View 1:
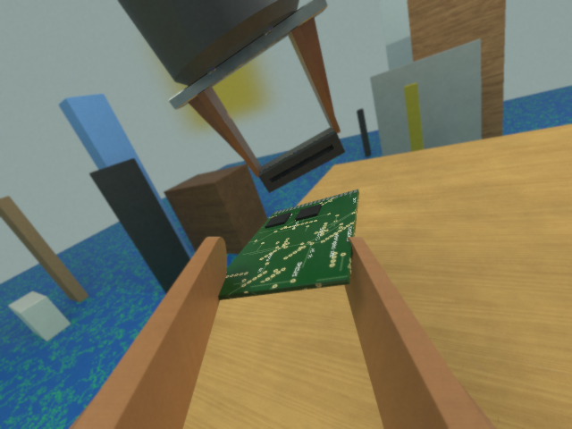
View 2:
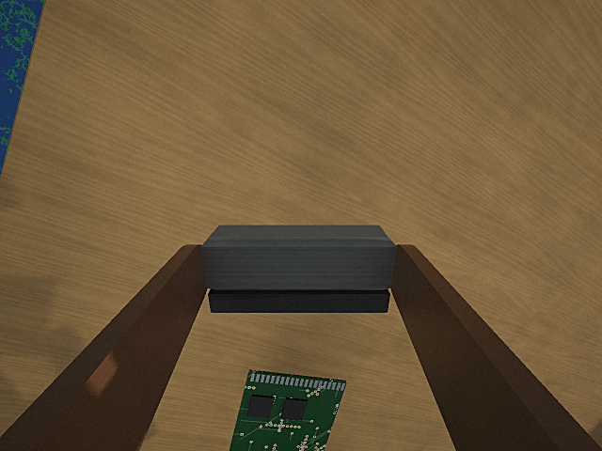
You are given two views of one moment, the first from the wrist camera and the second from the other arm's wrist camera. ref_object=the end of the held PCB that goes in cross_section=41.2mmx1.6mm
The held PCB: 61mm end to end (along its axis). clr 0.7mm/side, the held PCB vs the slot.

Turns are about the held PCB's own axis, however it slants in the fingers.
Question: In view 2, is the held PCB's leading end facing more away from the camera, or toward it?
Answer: Toward

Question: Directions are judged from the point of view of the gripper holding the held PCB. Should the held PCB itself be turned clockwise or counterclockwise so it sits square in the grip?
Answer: Clockwise

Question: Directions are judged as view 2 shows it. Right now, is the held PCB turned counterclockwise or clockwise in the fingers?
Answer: Clockwise

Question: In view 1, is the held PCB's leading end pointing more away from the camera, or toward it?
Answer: Away
